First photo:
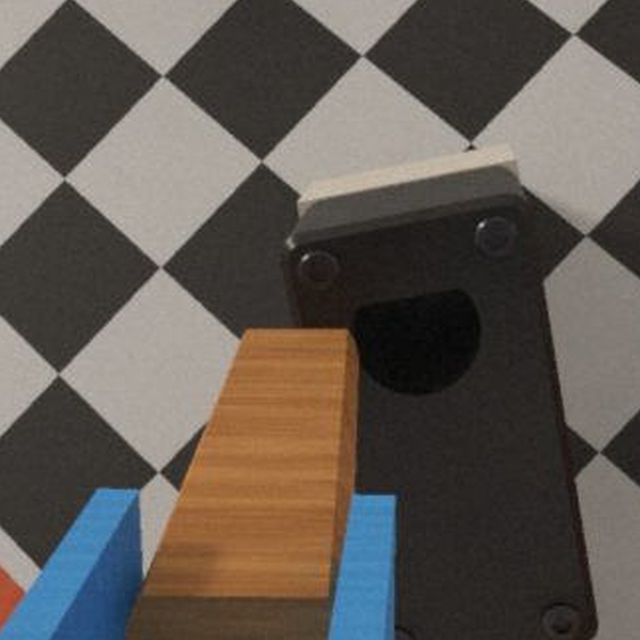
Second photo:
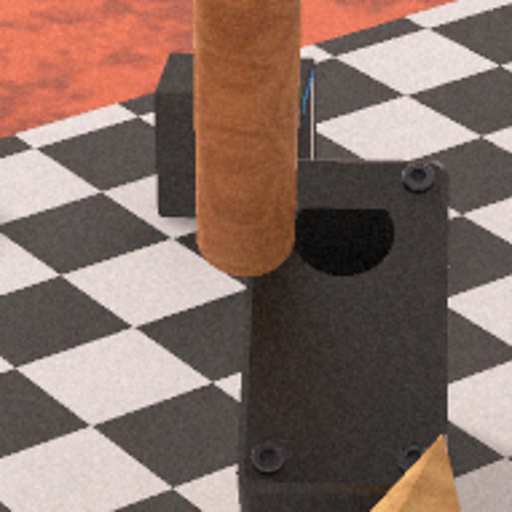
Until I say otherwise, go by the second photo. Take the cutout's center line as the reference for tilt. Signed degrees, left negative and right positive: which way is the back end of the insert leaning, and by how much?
+2.7°

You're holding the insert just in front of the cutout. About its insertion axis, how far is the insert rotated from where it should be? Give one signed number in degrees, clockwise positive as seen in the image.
+11.2°

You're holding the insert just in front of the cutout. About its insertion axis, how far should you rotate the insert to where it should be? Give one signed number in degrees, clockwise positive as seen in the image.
-11.2°

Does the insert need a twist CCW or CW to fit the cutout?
It needs an 11.2° twist CCW.

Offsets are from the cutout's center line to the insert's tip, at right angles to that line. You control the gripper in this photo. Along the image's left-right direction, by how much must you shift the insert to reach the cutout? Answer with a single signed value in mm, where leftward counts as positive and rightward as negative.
-18 mm

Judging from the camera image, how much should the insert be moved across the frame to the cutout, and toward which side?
18 mm toward the right
